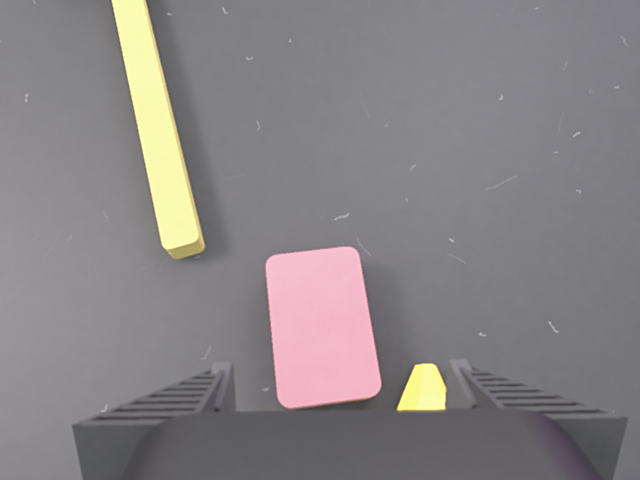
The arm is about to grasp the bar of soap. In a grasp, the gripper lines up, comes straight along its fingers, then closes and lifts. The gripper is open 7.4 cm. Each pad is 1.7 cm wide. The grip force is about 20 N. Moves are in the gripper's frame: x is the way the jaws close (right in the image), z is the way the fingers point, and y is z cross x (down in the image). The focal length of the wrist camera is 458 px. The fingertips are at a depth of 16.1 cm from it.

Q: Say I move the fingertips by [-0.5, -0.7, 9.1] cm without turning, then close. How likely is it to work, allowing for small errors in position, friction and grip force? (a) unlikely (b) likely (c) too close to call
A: a

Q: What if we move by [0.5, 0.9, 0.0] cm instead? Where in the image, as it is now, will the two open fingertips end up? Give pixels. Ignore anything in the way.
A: [251, 407] and [458, 404]

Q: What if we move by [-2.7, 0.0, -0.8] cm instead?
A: [148, 402] and [371, 399]
